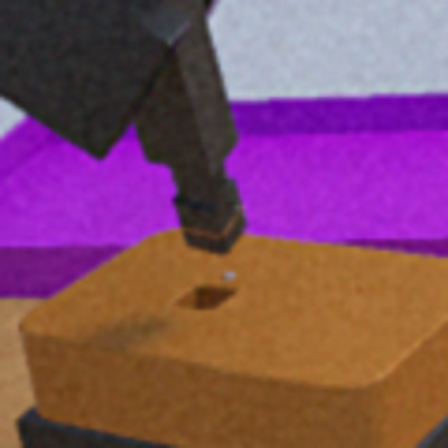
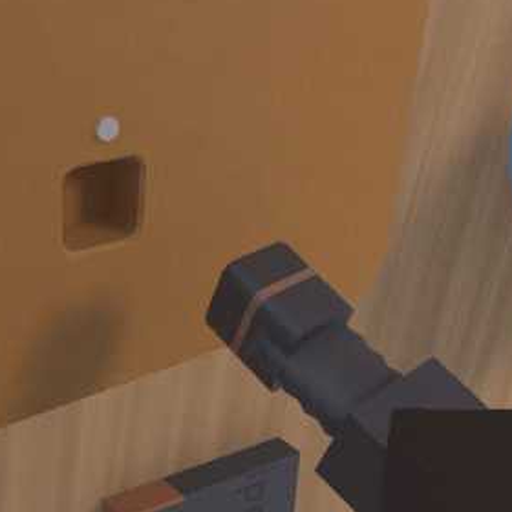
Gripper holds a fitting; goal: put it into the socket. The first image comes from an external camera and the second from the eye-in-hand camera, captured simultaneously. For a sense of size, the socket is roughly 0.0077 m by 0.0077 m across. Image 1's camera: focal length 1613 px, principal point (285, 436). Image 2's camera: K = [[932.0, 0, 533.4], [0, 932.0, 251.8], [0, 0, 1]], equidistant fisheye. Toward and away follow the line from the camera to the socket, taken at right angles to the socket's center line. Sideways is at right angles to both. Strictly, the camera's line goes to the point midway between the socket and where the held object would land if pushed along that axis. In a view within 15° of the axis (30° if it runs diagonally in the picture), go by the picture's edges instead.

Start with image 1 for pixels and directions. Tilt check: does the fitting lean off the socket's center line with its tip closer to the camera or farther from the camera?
farther
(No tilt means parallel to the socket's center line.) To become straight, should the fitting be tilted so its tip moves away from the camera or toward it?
It should be tilted so its tip moves toward the camera.
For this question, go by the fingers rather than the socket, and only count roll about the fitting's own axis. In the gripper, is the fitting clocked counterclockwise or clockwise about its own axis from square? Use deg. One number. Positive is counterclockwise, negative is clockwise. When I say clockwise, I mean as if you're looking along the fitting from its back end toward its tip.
-19.9
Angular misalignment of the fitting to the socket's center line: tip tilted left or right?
right
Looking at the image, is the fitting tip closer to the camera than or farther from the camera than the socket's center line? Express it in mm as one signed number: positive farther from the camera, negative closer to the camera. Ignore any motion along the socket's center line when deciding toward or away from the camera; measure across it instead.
-6.6
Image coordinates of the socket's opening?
(203, 296)
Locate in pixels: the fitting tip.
(217, 235)
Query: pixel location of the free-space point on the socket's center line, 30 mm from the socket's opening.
(173, 101)
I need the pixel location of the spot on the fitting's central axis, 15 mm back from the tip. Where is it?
(193, 155)
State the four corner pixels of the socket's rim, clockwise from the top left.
(168, 303), (197, 283), (238, 289), (210, 310)
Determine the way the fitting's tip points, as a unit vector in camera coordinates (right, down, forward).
[0.18, 0.63, 0.76]
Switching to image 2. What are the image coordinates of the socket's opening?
(103, 206)
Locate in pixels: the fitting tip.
(243, 280)
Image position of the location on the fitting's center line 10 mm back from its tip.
(325, 364)
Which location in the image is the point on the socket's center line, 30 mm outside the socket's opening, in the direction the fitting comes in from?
(337, 377)
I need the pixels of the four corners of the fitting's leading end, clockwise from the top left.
(224, 262), (288, 236), (260, 296), (199, 325)
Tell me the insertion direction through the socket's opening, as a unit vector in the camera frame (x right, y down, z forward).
[-0.79, -0.40, 0.47]
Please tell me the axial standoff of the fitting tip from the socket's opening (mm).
11.9
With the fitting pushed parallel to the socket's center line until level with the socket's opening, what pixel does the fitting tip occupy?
(165, 225)
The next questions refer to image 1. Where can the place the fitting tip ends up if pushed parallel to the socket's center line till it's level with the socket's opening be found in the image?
(228, 311)
